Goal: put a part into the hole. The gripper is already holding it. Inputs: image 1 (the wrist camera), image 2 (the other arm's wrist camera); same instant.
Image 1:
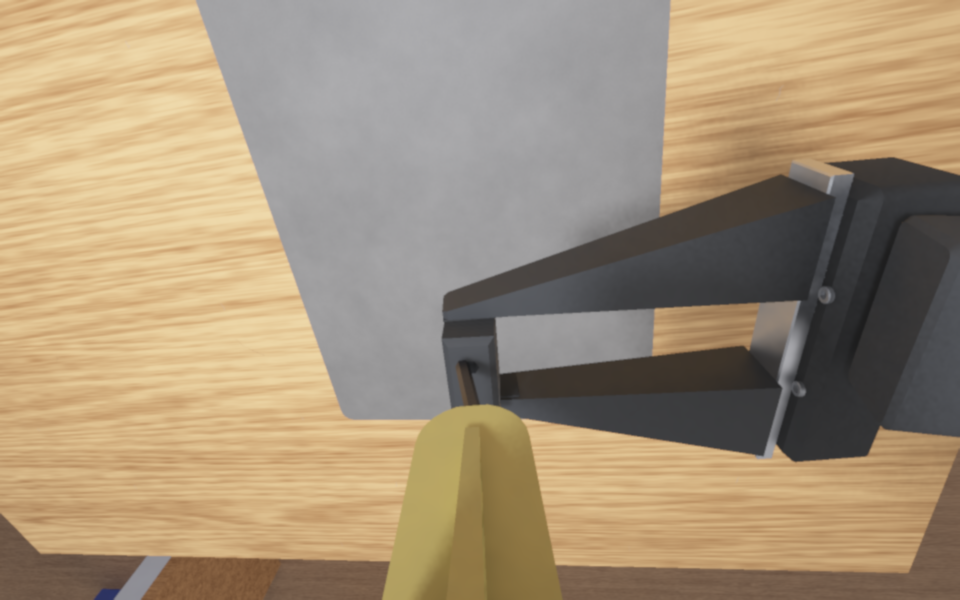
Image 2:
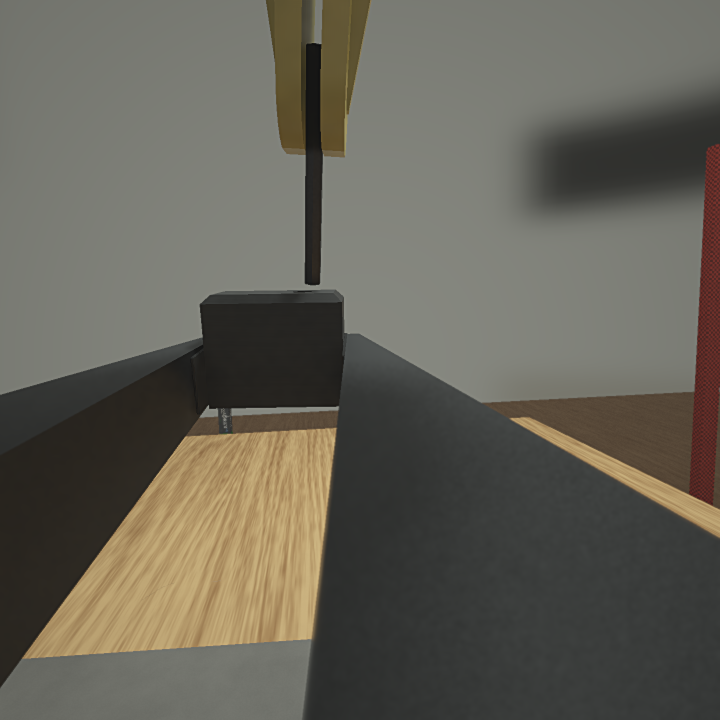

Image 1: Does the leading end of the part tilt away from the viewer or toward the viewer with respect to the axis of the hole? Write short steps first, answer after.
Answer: Leading end at (462, 365)
10 mm back along its center line: (467, 384)
If it were straight, that would be at (460, 387)
The difference has a component of 2.9 px toward the viewer
At about 2.98 px/mm, that's 2.9 / 2.98 = 1.0 mm
Its rear end leans asin(1.0 / 10) = 6° that way, so its leading end points away from the viewer
Answer: away

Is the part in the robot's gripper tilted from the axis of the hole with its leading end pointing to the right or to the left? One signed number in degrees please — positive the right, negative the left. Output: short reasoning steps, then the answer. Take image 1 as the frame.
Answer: Leading end at (462, 365)
10 mm back along its center line: (467, 384)
If it were straight, that would be at (460, 387)
The difference has a component of 6.6 px to the right
At about 3.77 px/mm, that's 6.6 / 3.77 = 1.8 mm
Its rear end leans asin(1.8 / 10) = 10° that way, so its leading end points to the left
Answer: -10

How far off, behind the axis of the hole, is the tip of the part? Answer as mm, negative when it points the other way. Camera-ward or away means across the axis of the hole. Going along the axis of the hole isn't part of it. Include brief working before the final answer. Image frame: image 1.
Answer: Image 1: leading end at (462, 365), hole at (470, 367)
Image 2: leading end at (312, 283), hole at (302, 291)
Let g be the gap along the axis, d the offset away from image 1's camera, and s the offset to the right in image 1
s ≈ -2.5 mm
In image 1 it looks -0.5 mm out along the axis: 0.6 g + 0.8 d + 0.01 s = -0.5
In image 2 it looks 1.8 mm out along the axis: 1.0 g + 0.02 d - 0.06 s = 1.8
Solving: g = 1.7 mm, d = -1.9 mm
Answer: -1.9

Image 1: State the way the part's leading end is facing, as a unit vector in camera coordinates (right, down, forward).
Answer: [-0.16, -0.40, 0.90]

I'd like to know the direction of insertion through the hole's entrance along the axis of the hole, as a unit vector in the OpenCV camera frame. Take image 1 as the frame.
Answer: [0.02, -0.48, 0.88]

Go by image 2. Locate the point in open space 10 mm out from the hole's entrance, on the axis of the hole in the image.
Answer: (300, 246)

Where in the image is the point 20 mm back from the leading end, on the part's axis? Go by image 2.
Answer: (313, 192)

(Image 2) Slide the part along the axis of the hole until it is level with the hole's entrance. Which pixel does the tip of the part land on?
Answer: (312, 290)

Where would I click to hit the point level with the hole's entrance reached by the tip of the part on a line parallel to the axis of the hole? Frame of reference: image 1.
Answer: (462, 361)

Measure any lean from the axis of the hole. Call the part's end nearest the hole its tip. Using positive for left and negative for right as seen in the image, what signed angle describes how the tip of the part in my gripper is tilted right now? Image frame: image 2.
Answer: 3°

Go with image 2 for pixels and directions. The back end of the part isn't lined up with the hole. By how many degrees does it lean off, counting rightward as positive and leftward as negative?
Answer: +3°
